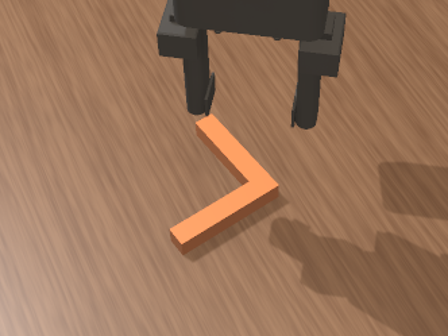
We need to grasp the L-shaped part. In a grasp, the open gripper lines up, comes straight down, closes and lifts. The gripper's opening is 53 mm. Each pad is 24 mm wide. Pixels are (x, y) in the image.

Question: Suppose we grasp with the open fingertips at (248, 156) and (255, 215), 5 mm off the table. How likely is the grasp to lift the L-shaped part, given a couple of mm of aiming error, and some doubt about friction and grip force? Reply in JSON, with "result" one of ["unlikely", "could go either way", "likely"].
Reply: {"result": "unlikely"}
